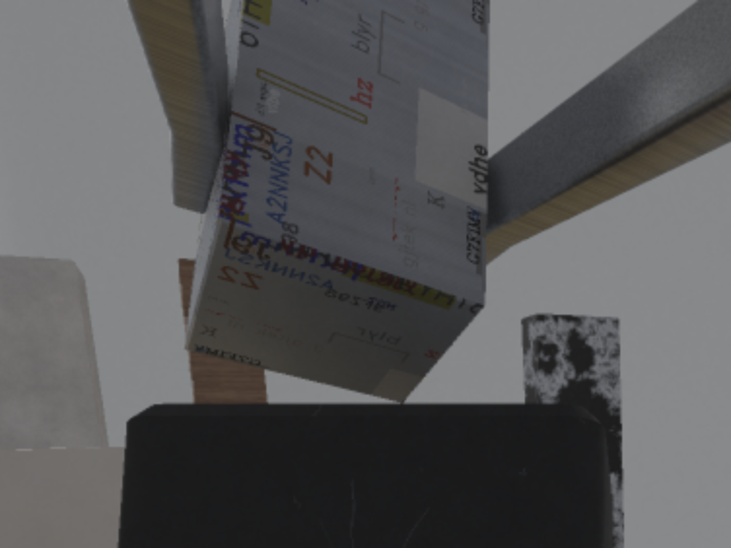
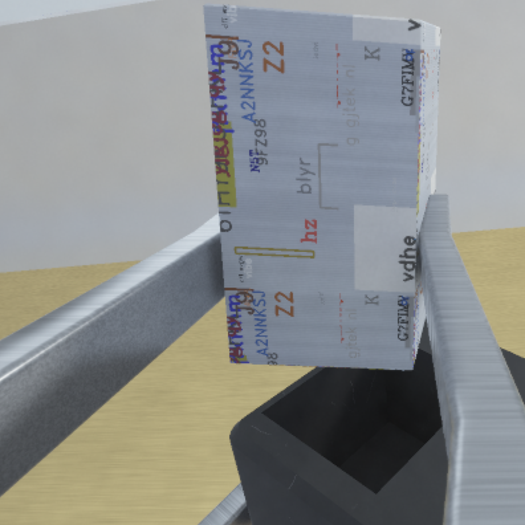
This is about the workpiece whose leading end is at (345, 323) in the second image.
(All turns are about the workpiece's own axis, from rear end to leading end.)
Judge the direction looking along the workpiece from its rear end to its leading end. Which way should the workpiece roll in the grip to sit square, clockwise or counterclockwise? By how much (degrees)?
clockwise, 0.2°
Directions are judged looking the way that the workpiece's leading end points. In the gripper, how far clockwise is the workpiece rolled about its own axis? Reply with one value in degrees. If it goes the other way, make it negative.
-0.2
